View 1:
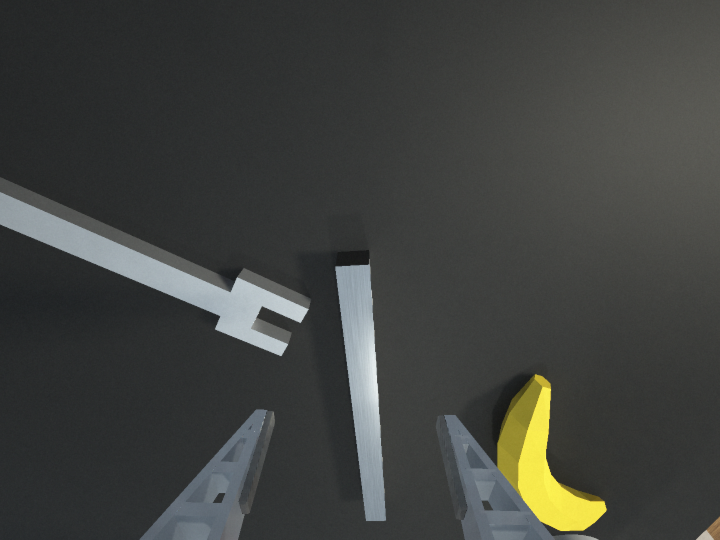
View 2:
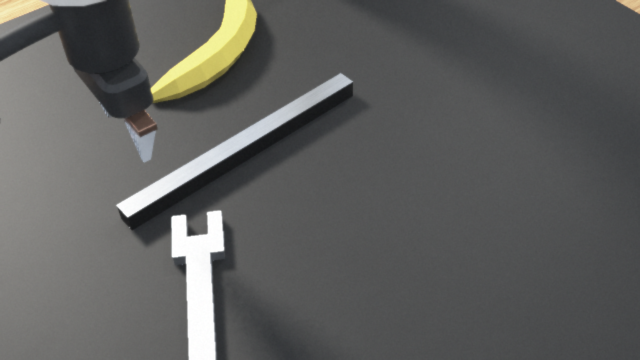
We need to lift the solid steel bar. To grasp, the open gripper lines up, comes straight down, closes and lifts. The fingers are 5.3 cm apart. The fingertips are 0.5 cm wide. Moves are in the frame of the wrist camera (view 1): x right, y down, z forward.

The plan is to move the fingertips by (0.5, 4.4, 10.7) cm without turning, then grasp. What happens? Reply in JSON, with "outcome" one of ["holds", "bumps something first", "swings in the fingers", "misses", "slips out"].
{"outcome": "holds"}

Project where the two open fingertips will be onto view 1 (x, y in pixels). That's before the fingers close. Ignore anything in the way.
(325, 407) and (404, 409)

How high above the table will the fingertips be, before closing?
0.9 cm

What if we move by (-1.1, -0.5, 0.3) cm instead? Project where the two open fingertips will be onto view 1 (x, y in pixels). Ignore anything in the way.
(244, 396) and (402, 400)

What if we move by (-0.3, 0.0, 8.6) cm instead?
(308, 349) and (396, 352)

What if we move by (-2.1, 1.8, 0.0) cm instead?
(210, 470) and (371, 474)

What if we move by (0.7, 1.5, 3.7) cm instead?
(313, 411) and (433, 414)
